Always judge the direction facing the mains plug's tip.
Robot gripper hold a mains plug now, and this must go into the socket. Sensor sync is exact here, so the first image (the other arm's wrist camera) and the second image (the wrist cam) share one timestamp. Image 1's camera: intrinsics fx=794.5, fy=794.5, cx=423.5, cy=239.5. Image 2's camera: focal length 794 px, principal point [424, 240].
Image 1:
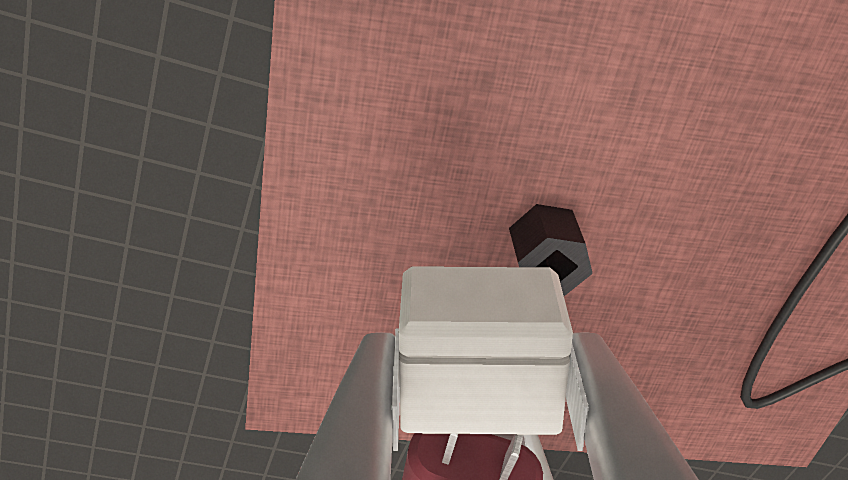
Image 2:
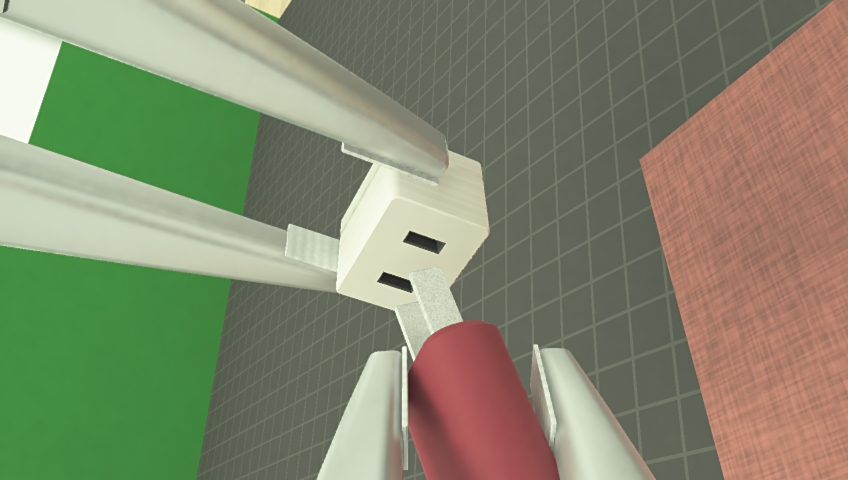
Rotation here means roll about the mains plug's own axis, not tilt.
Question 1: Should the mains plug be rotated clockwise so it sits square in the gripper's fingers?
Yes
